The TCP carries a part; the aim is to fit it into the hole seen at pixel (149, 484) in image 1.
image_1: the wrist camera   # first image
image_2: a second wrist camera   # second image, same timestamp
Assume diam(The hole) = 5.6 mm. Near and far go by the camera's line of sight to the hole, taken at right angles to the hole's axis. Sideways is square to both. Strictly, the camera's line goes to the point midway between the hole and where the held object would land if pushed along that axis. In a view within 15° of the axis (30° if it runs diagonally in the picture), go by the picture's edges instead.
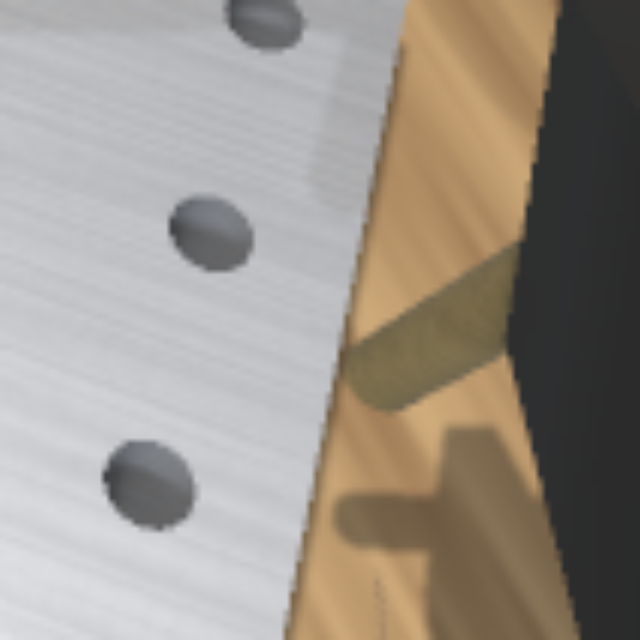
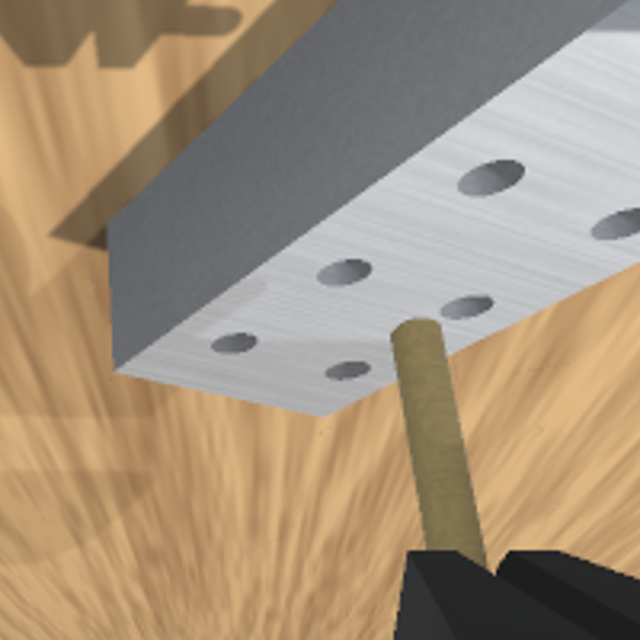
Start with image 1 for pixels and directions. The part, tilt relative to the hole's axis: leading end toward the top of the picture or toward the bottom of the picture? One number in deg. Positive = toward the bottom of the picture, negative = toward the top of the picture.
-8
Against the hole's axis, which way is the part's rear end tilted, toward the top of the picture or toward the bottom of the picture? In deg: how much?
8° down
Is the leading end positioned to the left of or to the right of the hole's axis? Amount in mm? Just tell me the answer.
8.9 mm right
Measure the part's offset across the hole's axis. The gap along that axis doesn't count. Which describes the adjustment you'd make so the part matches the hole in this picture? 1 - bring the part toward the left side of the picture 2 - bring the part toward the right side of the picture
1
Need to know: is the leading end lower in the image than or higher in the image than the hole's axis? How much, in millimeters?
0.7 mm higher
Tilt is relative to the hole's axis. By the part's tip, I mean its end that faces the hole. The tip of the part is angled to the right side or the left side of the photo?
It is angled to the left side.
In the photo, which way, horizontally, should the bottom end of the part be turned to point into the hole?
Right
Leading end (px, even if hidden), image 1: (378, 376)
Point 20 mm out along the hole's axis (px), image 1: (242, 356)
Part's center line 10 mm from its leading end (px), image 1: (461, 327)
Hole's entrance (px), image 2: (490, 178)
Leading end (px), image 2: (414, 328)
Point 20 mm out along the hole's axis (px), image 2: (525, 370)
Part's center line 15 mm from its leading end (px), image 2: (441, 474)
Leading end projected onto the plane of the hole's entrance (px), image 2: (393, 181)
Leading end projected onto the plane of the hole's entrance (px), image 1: (291, 474)
